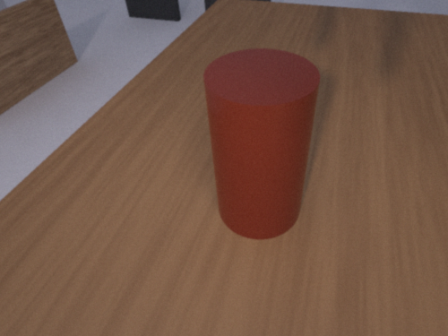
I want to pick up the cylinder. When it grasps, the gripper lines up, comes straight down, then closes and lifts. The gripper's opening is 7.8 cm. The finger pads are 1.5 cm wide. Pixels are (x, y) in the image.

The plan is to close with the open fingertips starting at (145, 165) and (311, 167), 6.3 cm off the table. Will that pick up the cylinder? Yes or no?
No
